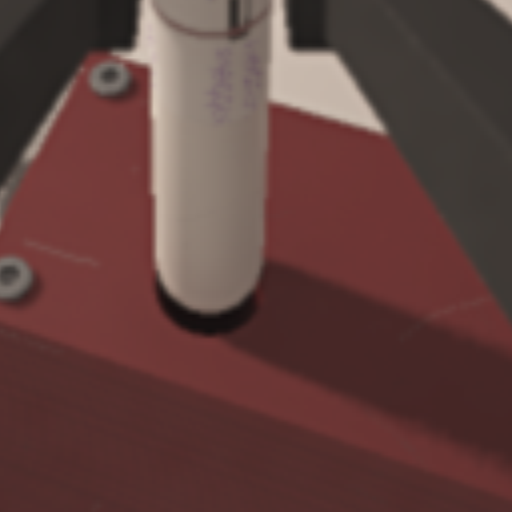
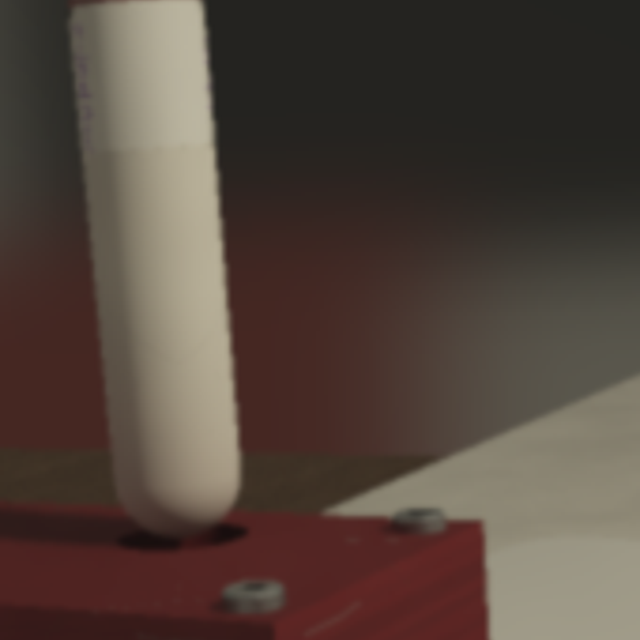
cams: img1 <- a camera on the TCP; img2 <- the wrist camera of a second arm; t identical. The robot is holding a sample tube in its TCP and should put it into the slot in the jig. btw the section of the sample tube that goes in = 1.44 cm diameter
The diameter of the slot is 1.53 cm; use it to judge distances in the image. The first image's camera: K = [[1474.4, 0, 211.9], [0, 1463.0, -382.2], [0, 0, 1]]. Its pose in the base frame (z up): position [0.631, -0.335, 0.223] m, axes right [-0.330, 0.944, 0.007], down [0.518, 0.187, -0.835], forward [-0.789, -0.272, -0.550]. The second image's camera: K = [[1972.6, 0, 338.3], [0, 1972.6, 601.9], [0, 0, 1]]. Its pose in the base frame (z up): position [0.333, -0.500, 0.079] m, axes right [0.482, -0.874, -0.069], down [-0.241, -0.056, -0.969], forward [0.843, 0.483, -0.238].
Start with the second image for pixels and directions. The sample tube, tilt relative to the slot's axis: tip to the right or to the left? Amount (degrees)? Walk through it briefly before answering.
Tip at [182, 535]
50 mm back along its center line: [142, 89]
If it were straight, that would be at [142, 89]
The difference has a component of 0.4 px to the right
At about 9.15 px/mm, that's 0.4 / 9.15 = 0.0 mm
Its top leans asin(0.0 / 50) = 0° that way
Answer: 0°
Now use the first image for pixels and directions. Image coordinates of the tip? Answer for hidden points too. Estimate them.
[209, 283]
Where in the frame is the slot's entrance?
[209, 284]
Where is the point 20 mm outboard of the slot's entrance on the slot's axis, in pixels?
[210, 195]
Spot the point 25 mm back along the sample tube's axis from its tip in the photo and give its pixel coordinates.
[210, 171]
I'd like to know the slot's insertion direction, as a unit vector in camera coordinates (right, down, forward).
[-0.01, 0.83, 0.55]
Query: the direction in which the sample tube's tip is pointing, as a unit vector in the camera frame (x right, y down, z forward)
[-0.01, 0.83, 0.55]
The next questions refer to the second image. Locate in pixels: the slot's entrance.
[182, 536]
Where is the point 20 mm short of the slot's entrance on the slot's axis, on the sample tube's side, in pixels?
[167, 364]
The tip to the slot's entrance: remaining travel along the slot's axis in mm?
0.2 mm
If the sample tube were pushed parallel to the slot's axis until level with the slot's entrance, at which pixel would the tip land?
[182, 536]
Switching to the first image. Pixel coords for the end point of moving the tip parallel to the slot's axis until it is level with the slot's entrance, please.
[209, 284]
